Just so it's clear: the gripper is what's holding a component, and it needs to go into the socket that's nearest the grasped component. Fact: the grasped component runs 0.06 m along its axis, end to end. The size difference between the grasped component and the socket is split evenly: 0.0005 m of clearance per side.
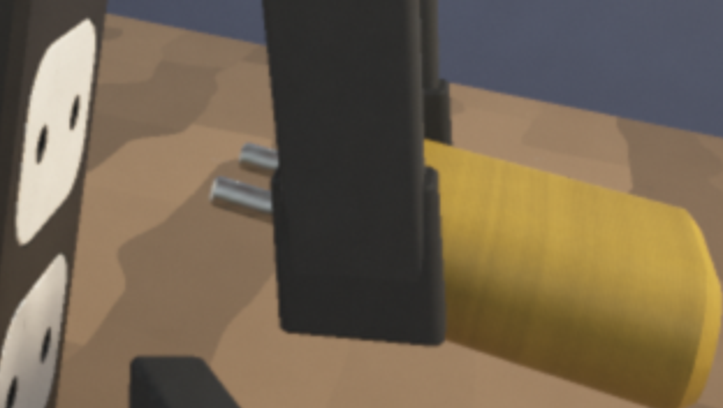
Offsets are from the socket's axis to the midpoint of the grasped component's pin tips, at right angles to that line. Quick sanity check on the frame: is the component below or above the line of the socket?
Below
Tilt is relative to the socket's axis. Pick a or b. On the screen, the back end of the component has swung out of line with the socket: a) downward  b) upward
a
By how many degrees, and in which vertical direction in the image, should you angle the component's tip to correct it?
4.1° down
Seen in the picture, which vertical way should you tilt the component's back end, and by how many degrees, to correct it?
Up, 4.1°
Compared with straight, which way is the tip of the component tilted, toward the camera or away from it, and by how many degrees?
Away from the camera, 2.8°
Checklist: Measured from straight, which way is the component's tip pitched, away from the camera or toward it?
The tip is pitched 2.8° away from the camera.
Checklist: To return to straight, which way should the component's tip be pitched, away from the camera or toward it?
The tip should be pitched 2.8° toward the camera.
